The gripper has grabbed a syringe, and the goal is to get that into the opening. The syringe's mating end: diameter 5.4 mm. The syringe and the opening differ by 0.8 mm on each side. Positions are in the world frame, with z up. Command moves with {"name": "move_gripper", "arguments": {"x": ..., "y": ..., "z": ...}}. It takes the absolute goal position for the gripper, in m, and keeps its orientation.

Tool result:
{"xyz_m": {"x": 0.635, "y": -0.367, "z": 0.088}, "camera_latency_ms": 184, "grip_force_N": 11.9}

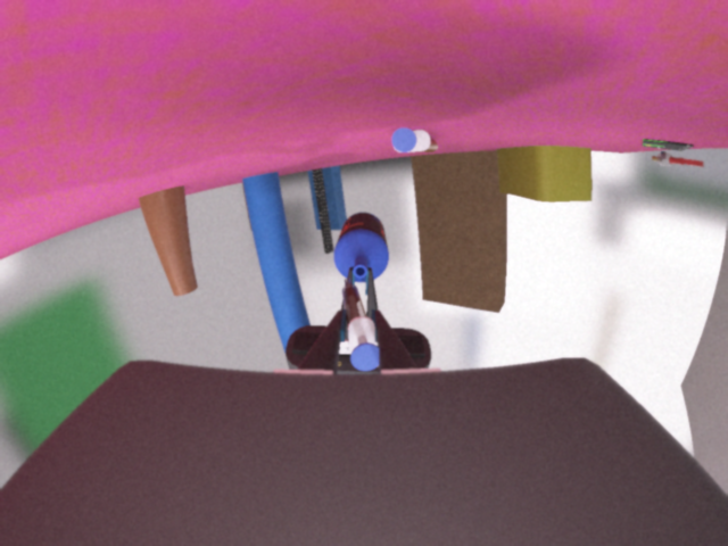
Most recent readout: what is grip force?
11.9 N
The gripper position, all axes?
{"x": 0.635, "y": -0.367, "z": 0.088}
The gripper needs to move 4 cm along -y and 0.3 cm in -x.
{"name": "move_gripper", "arguments": {"x": 0.632, "y": -0.407, "z": 0.088}}
